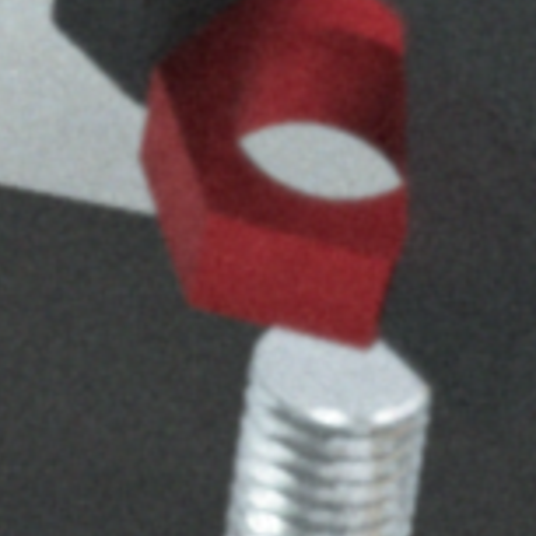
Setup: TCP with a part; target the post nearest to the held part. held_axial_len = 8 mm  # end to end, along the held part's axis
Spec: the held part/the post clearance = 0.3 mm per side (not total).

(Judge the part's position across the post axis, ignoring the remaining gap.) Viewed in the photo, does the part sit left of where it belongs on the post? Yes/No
Yes
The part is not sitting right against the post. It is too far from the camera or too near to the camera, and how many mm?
Too near to the camera, by 3.5 mm.
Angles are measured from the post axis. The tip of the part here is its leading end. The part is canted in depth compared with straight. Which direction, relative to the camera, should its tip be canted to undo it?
Toward the camera
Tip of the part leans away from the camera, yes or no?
Yes
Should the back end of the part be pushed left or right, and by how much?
Left, 4°
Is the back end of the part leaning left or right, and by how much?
Right, 4°
